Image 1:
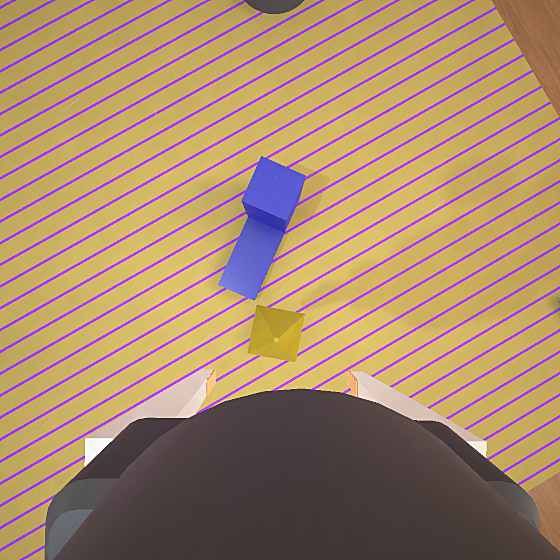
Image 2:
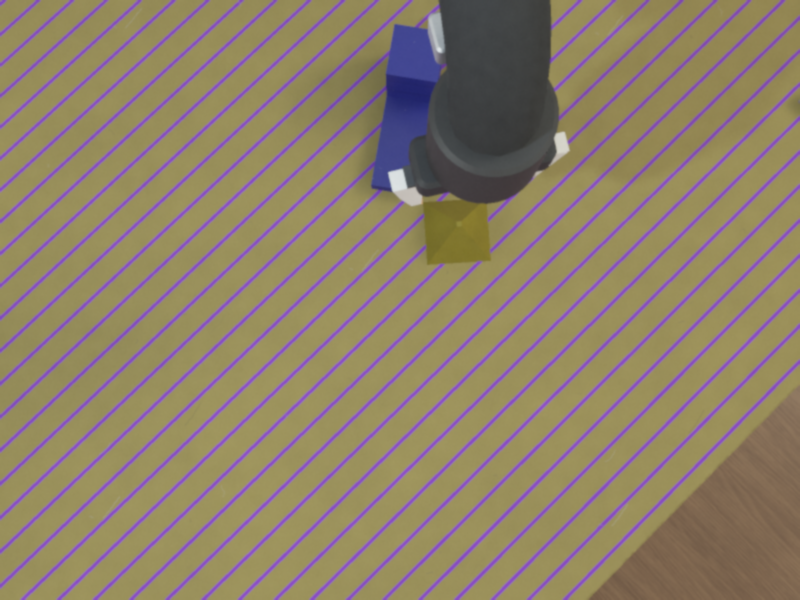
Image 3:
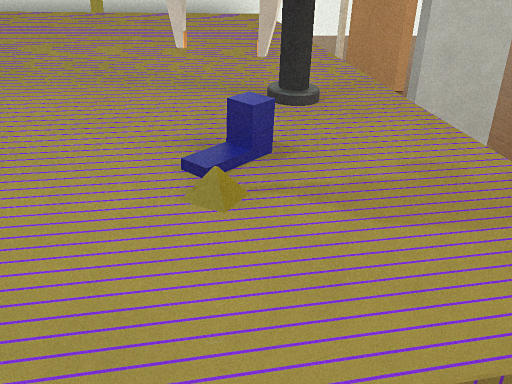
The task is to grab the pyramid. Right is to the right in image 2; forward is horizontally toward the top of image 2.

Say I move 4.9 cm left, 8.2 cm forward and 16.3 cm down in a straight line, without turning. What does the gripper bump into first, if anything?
The table
